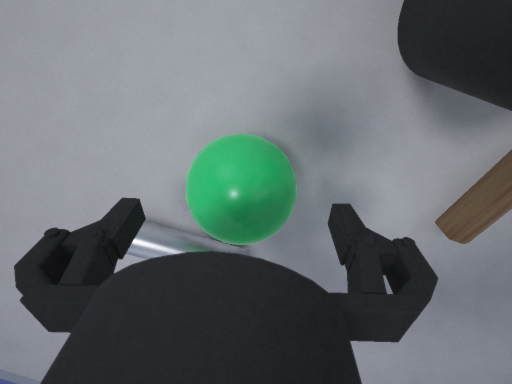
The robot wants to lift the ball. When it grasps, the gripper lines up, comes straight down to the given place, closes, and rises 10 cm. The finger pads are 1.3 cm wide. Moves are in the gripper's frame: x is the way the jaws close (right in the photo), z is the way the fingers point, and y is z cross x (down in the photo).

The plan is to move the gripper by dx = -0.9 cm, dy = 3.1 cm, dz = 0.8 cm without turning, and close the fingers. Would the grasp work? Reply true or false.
false
